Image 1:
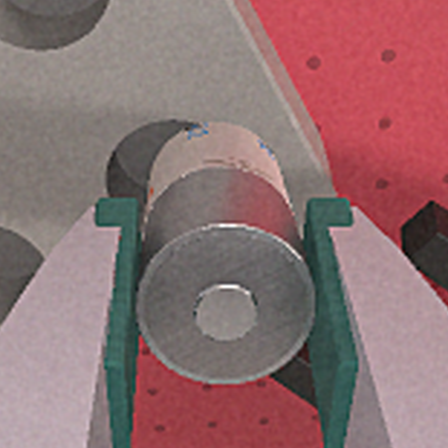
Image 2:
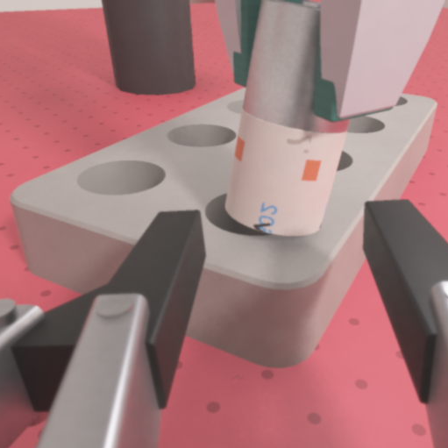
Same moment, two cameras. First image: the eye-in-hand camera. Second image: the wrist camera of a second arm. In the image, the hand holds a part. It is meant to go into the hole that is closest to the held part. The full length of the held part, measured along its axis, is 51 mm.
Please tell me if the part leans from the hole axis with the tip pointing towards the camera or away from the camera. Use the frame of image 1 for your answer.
Away

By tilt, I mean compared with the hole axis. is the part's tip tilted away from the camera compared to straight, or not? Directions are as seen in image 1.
yes

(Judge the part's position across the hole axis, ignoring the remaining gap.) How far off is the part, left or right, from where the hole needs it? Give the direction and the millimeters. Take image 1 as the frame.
8.2 mm right

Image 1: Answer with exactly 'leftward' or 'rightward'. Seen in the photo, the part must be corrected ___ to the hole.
leftward

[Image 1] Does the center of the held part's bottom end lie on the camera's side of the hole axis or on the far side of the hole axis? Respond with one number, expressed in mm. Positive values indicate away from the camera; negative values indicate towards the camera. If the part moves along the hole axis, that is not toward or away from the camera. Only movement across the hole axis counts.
-0.6

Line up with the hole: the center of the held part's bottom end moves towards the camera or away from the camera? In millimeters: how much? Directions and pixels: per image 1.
0.6 mm away

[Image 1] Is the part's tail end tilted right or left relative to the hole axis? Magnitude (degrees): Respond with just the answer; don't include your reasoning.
0.4° right
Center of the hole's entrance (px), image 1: [173, 182]
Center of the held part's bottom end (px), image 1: [215, 186]
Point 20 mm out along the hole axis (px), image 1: [171, 240]
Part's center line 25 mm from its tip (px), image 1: [219, 238]
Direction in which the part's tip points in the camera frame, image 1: [-0.01, -0.46, 0.89]
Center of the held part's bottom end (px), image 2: [273, 215]
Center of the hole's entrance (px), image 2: [254, 210]
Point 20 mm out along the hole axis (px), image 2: [256, 142]
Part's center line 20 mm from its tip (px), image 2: [289, 141]
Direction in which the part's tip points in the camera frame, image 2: [-0.18, 0.89, 0.42]
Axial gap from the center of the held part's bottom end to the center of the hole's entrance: 2.3 mm
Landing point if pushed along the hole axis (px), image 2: [272, 222]
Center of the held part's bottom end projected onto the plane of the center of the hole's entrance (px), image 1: [214, 180]
